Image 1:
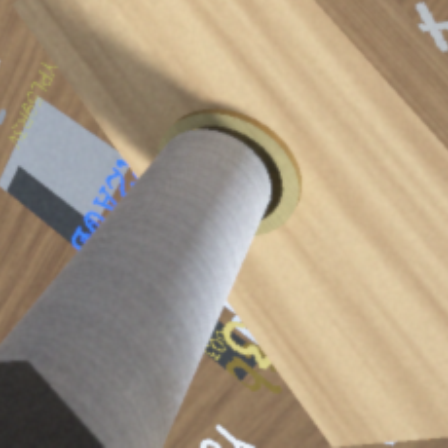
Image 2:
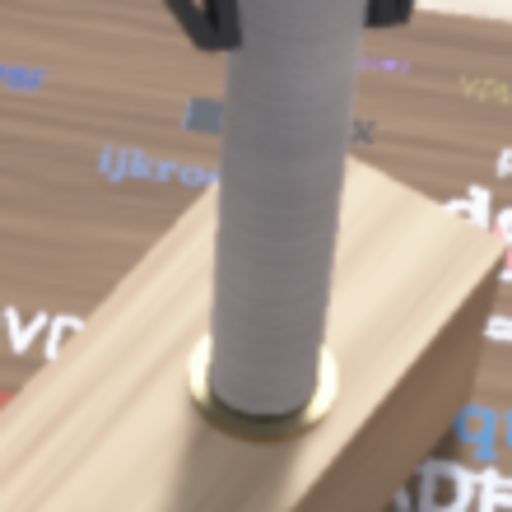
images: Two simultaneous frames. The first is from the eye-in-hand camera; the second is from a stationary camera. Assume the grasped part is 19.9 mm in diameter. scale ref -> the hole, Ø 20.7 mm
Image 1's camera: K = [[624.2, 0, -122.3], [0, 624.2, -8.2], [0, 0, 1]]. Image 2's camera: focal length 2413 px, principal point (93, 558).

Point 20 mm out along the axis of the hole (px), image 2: (272, 303)
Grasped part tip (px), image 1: (212, 177)

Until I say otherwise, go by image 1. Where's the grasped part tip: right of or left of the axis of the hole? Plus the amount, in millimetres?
Left, 1.2 mm

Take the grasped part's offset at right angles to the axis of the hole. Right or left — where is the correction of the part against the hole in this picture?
Right
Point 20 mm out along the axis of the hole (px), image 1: (190, 220)
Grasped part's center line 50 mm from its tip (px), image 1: (120, 324)
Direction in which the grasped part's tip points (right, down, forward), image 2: [0.00, 0.57, 0.82]
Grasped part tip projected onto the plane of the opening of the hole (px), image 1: (216, 171)
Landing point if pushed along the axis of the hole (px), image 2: (262, 380)
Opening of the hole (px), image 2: (262, 375)
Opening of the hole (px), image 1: (222, 174)

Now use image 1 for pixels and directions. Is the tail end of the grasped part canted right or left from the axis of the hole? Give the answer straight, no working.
Right

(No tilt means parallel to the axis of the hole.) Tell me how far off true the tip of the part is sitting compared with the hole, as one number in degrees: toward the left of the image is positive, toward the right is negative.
2.2°
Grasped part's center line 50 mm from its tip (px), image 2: (282, 169)
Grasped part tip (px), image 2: (264, 370)
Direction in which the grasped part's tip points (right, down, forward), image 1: [0.65, -0.19, 0.74]

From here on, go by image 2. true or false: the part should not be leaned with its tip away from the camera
false
